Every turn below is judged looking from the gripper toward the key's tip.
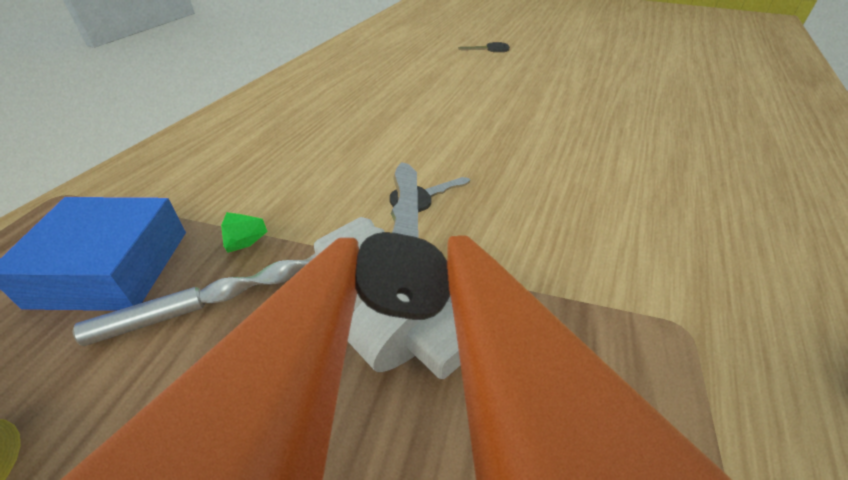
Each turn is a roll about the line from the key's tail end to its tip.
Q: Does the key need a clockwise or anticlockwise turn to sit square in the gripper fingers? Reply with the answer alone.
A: anticlockwise
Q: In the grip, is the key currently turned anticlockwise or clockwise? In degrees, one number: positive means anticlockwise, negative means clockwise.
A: -18
